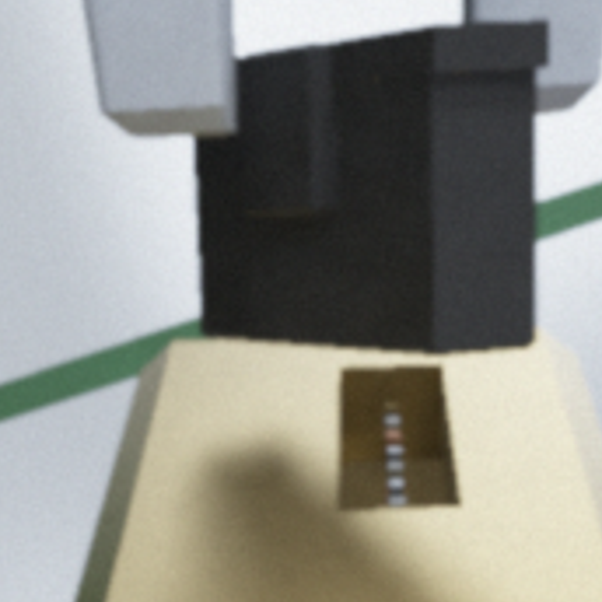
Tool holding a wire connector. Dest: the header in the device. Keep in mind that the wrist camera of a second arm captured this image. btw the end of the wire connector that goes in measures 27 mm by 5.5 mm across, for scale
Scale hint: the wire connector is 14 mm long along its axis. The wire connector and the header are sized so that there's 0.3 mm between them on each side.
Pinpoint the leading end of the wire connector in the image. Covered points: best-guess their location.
(354, 343)
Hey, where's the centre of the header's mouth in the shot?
(394, 430)
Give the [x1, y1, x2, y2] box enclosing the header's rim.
[337, 362, 462, 511]
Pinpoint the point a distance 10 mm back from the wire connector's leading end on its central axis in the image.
(349, 139)
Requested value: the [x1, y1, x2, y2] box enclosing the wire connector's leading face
[200, 332, 536, 357]
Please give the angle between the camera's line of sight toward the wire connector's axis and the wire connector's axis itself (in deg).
86
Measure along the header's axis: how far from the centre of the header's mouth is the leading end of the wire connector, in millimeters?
5.3 mm
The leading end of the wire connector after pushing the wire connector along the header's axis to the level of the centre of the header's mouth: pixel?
(355, 443)
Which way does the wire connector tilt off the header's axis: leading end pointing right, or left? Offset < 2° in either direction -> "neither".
neither
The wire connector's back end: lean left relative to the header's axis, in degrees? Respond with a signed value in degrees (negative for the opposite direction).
+1
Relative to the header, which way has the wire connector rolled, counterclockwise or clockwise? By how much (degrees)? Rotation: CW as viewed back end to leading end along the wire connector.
27° counterclockwise
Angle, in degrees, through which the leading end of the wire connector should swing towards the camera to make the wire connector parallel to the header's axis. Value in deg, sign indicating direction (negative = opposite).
-10
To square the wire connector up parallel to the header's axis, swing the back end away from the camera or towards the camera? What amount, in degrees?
10° towards
